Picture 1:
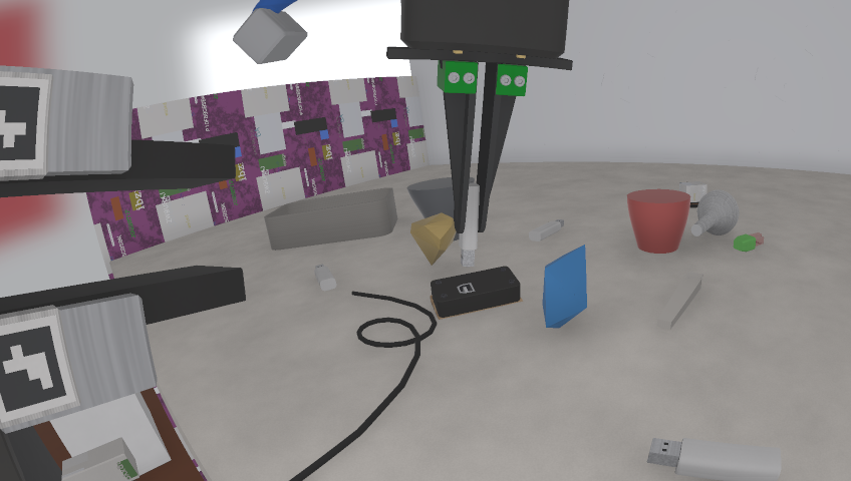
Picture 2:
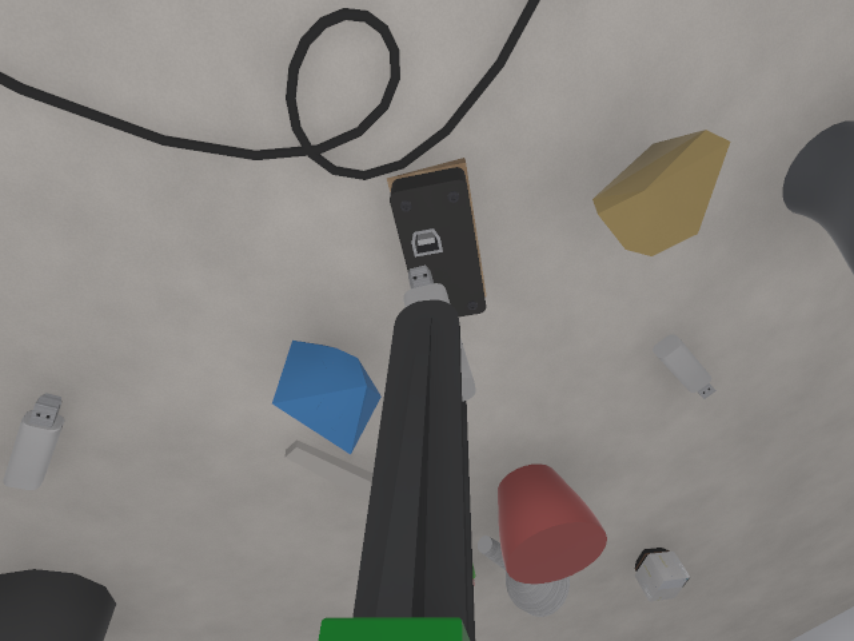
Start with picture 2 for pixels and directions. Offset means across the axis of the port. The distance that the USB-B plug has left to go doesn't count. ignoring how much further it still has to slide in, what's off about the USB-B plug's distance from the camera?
it's too far
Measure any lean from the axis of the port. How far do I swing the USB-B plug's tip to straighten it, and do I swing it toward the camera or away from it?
6°, away from the camera
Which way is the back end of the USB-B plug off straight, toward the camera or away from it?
Away from the camera, by 6°.
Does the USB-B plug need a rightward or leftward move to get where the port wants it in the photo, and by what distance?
Rightward, 2.5 mm
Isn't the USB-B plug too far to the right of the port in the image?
No
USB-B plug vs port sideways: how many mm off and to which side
2.5 mm, left
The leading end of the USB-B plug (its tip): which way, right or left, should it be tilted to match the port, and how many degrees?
Right, 9°
